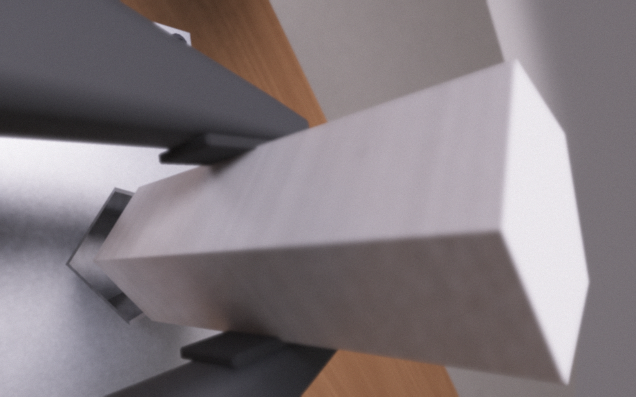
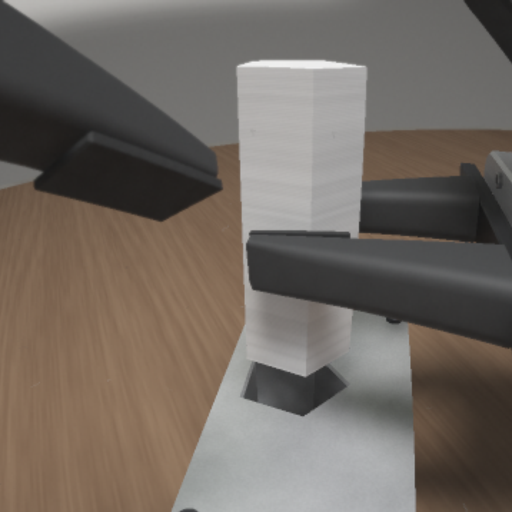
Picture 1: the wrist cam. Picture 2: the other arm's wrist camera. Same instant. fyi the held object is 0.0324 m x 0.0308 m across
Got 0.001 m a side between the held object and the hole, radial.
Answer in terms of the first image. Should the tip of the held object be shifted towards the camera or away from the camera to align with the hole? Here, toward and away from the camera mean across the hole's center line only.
Away

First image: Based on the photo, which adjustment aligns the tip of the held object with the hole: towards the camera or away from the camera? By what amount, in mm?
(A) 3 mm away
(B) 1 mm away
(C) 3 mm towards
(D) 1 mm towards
B

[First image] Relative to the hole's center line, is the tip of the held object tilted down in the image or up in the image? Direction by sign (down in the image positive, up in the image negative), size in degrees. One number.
-1

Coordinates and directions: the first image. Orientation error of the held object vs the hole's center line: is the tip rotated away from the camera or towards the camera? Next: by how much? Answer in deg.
Away, 2°
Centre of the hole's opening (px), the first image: x=144, y=252
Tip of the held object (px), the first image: x=165, y=250
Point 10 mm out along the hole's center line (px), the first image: x=162, y=250
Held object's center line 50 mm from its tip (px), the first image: x=310, y=236
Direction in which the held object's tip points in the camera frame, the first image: [-0.74, 0.13, 0.66]
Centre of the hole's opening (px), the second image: x=292, y=379
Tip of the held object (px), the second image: x=295, y=345
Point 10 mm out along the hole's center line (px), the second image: x=292, y=355
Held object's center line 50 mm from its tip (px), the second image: x=298, y=194
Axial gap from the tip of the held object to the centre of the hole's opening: 14 mm
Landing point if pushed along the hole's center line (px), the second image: x=296, y=380
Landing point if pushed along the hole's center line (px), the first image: x=140, y=253

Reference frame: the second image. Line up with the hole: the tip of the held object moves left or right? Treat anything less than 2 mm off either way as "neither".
neither

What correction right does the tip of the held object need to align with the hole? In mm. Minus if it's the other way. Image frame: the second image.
-1
